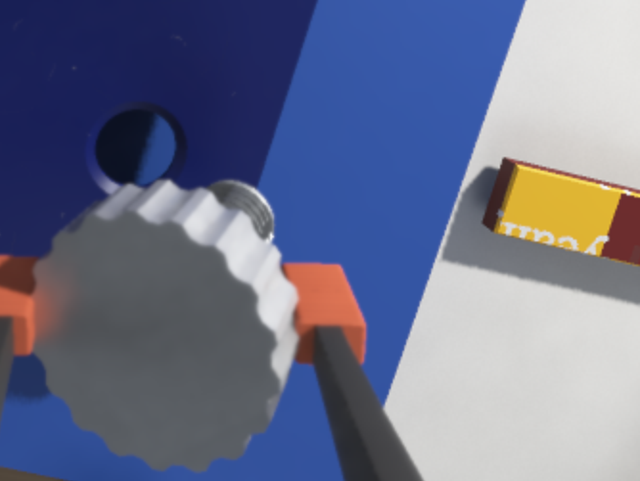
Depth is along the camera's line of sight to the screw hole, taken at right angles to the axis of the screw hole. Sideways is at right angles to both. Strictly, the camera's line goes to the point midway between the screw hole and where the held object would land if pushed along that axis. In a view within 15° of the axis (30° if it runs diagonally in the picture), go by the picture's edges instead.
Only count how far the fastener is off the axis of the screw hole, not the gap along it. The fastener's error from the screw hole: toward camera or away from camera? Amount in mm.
Away from camera, 16.2 mm.

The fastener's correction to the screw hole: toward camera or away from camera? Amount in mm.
Toward camera, 16.2 mm.

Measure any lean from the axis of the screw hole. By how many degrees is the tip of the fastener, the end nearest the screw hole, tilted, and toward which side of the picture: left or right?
27° to the right

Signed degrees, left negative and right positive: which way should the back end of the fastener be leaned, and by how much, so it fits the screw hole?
+27°

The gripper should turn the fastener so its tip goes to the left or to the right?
So the tip goes to the left.

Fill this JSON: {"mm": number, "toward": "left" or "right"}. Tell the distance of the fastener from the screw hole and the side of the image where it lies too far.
{"mm": 11.2, "toward": "right"}

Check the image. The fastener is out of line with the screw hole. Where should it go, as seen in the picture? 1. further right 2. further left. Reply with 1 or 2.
2
